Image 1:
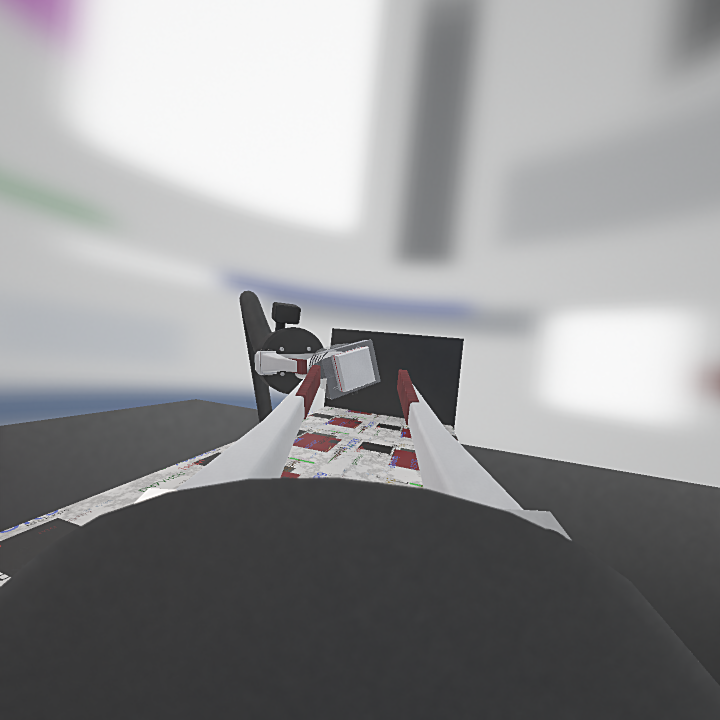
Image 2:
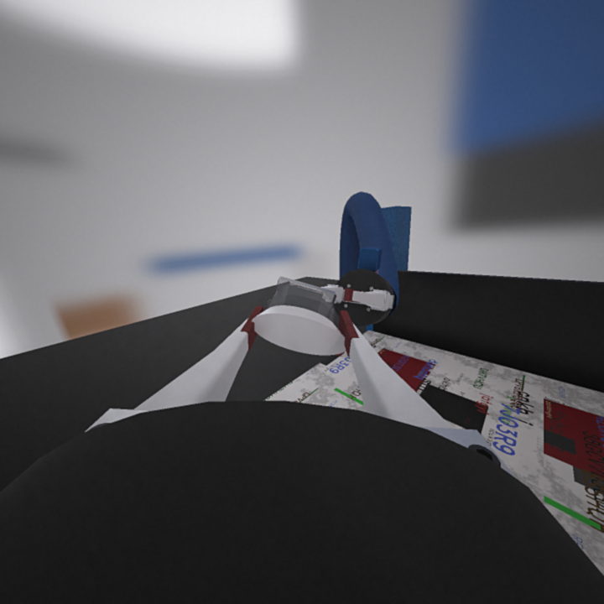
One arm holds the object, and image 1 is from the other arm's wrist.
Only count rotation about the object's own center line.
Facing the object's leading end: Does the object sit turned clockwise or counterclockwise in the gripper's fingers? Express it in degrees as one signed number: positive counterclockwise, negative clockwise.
13

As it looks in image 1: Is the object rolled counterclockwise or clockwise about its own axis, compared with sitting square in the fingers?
counterclockwise
